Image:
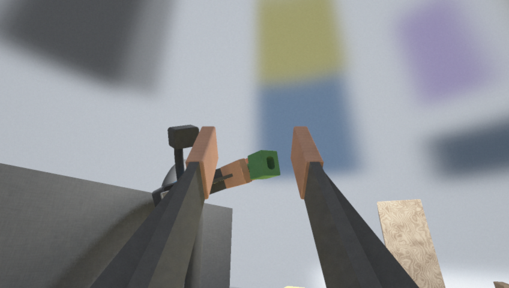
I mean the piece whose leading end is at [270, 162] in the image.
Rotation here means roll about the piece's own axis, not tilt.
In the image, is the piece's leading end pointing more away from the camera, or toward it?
toward
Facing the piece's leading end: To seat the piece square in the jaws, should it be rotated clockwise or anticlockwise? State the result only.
anticlockwise
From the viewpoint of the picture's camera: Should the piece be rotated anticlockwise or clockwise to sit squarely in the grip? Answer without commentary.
anticlockwise
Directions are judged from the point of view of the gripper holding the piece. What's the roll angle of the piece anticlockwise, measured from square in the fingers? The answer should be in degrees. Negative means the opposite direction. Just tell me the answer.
14
